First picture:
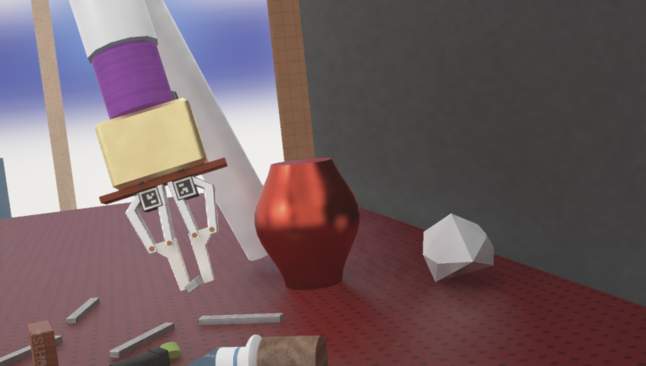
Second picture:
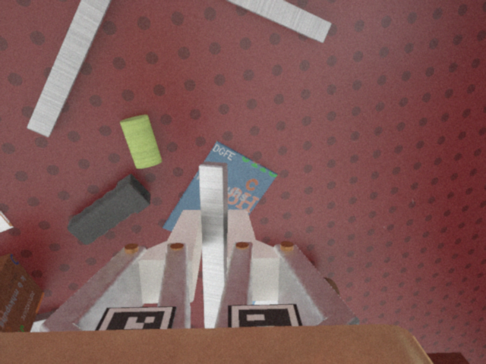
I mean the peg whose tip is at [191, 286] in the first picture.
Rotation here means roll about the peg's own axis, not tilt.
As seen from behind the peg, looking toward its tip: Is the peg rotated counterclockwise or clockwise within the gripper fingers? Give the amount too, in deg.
clockwise, 18 degrees
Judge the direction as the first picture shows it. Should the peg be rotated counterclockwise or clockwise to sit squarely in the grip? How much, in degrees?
clockwise, 18 degrees
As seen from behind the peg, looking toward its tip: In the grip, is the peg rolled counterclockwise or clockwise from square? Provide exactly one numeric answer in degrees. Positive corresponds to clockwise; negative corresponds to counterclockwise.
18
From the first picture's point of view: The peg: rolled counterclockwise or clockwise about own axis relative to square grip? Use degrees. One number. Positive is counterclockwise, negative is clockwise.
18
